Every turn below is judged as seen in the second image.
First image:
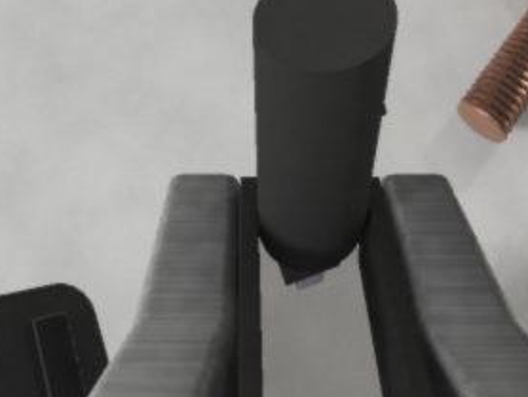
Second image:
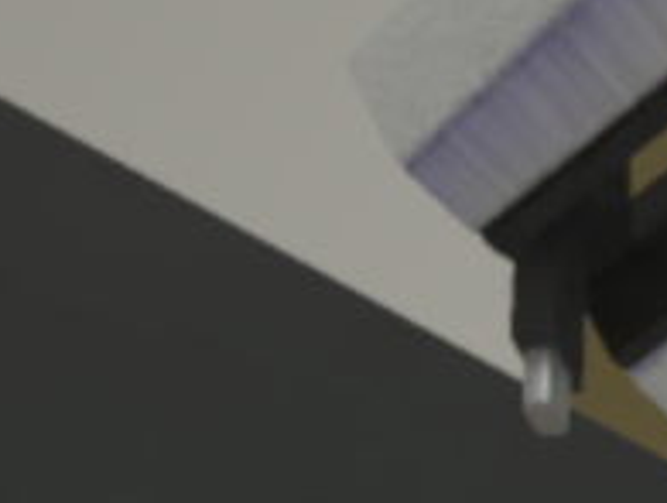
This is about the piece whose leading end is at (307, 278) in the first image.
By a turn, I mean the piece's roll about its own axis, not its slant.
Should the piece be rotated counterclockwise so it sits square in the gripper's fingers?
yes
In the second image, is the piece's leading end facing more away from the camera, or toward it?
toward
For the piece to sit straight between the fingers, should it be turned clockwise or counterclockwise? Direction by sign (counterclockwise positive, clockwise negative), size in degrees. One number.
19
